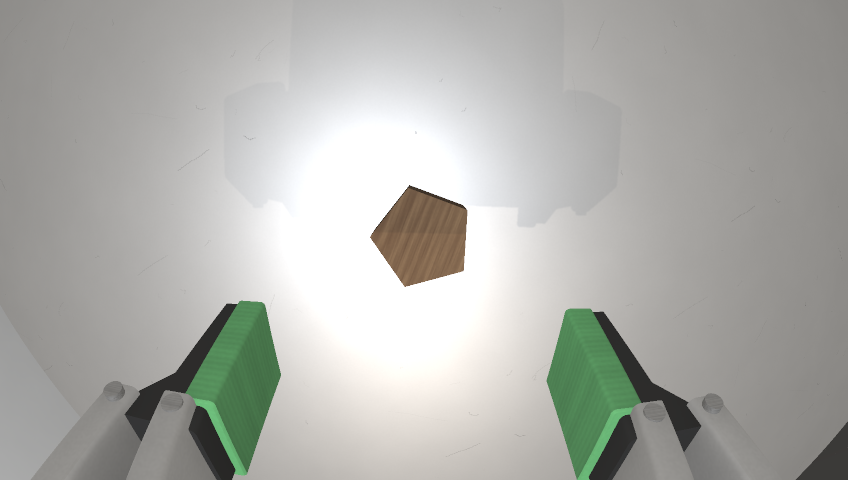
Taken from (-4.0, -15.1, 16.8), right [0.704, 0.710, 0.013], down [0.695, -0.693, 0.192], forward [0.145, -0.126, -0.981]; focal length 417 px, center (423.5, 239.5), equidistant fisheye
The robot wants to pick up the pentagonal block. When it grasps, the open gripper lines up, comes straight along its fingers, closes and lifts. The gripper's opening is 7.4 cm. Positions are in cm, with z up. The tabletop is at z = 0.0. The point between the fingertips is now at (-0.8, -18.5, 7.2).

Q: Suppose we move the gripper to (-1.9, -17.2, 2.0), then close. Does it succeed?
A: No.

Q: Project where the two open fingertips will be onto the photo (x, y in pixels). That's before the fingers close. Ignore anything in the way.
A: (318, 238) and (519, 243)
